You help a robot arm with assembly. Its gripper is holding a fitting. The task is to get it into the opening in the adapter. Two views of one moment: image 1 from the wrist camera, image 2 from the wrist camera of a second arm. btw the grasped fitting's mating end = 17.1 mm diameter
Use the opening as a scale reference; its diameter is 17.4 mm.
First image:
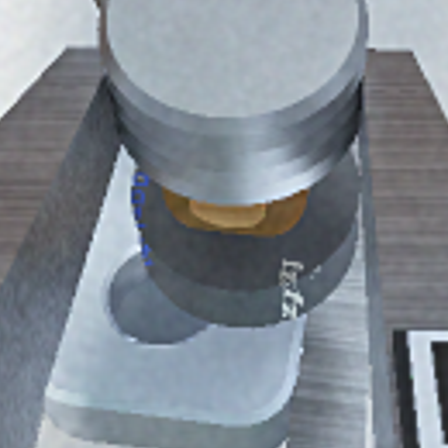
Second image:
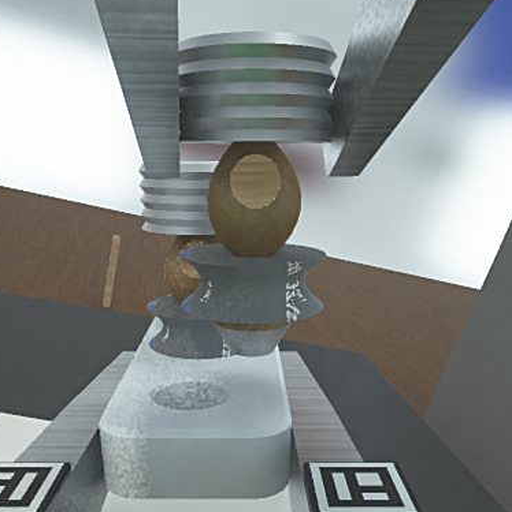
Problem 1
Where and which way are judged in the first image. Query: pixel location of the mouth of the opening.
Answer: (163, 291)
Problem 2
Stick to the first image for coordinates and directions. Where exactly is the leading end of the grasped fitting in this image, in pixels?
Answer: (251, 263)
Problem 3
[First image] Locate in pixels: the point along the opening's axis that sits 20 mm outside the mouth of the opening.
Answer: (151, 228)
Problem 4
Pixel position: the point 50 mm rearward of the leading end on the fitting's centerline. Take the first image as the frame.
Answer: (236, 67)
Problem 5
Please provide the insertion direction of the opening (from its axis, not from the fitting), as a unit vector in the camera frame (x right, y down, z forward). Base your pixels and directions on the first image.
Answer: [0.00, 0.57, 0.82]
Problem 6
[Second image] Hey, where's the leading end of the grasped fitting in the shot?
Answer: (252, 349)
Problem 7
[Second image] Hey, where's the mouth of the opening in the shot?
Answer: (191, 392)
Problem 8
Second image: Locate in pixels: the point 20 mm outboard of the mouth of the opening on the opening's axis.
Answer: (188, 309)
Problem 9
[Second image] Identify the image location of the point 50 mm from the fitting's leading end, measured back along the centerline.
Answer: (253, 108)
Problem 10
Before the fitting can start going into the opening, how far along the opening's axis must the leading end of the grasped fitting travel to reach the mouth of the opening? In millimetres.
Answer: 10.1 mm
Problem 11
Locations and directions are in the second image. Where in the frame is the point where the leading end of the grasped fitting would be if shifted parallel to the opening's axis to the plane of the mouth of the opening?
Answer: (251, 389)
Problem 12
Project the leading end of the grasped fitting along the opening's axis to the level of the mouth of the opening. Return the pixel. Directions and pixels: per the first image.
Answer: (254, 294)
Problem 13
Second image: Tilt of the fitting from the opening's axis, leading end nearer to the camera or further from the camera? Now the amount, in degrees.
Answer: 0.0 degrees
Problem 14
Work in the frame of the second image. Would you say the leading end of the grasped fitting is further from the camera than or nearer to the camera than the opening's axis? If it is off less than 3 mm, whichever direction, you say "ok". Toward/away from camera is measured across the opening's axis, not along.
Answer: ok
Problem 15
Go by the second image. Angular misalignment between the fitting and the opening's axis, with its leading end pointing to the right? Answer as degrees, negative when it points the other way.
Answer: 0.0
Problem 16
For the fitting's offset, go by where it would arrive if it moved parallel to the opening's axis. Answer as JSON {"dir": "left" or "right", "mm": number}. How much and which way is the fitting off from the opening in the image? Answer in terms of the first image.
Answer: {"dir": "right", "mm": 13.9}
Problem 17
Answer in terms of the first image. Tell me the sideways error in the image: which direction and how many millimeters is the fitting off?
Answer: Right, 13.9 mm
